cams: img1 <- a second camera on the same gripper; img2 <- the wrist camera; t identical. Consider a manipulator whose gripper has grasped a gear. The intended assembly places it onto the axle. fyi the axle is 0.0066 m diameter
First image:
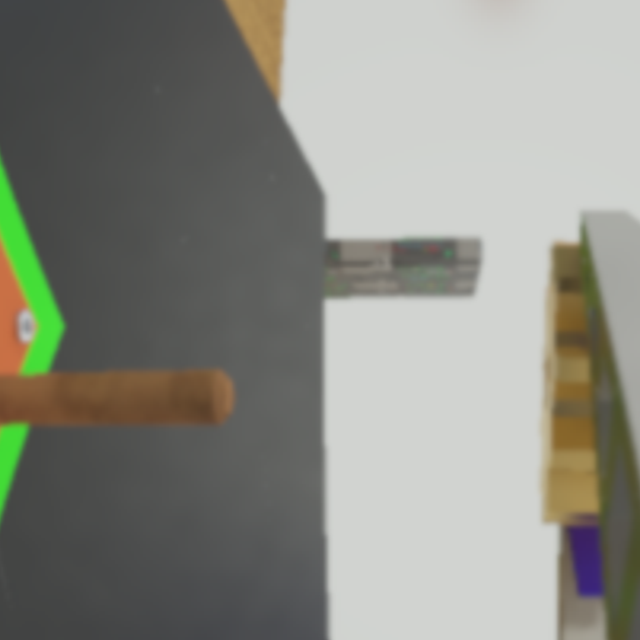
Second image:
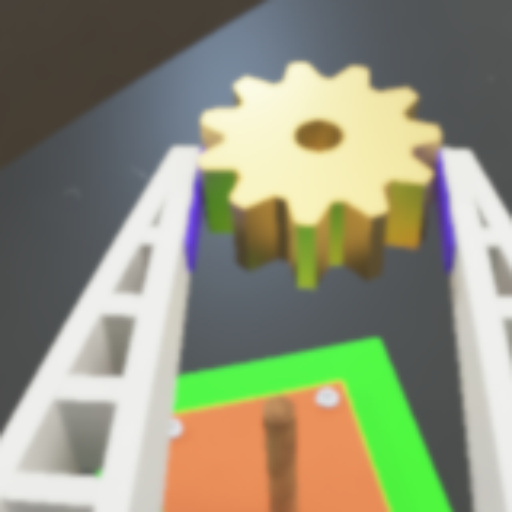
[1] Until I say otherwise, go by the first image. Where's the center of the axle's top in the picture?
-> (229, 396)
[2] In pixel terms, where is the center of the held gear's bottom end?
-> (547, 382)
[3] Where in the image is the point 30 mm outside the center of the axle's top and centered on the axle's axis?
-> (480, 394)
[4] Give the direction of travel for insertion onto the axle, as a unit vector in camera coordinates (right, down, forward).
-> [-1.00, 0.01, -0.04]
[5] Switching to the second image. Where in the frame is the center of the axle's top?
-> (279, 405)
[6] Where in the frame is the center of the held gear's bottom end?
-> (318, 200)
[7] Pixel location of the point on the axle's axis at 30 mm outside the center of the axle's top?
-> (274, 296)
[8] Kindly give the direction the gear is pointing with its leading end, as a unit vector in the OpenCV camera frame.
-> [0.00, 0.72, 0.70]
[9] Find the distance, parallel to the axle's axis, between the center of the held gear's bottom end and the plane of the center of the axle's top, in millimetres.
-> 39.6 mm
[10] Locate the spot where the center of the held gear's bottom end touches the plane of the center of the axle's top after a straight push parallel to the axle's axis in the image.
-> (317, 352)
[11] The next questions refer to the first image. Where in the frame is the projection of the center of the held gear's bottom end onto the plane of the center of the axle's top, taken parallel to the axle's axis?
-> (255, 385)
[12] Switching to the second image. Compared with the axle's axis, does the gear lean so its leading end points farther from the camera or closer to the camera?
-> Farther
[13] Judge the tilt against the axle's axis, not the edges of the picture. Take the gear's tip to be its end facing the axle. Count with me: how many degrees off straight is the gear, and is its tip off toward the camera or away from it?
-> 4 degrees, away from the camera.
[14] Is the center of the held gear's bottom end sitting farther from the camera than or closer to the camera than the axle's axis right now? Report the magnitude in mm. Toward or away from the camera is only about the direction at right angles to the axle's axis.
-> Farther, 13.0 mm
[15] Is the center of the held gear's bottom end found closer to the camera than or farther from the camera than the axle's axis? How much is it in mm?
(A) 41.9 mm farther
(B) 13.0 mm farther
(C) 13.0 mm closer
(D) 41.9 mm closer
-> B
